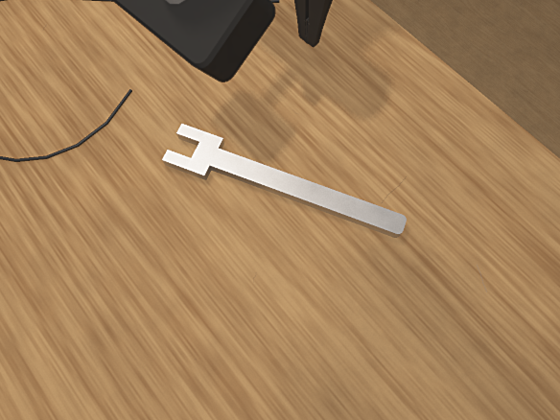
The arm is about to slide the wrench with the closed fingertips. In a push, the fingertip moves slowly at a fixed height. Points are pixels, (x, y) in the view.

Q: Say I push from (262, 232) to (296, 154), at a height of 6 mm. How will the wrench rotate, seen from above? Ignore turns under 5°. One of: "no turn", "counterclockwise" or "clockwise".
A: counterclockwise
